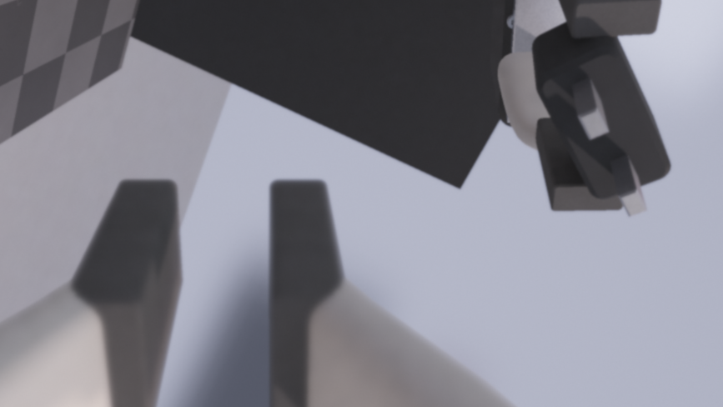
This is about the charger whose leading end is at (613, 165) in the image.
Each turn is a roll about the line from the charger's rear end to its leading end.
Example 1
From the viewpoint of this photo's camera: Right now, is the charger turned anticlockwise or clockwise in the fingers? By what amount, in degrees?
anticlockwise, 28.4 degrees
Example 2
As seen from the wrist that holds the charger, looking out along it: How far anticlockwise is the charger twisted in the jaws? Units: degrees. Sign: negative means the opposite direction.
-28.4
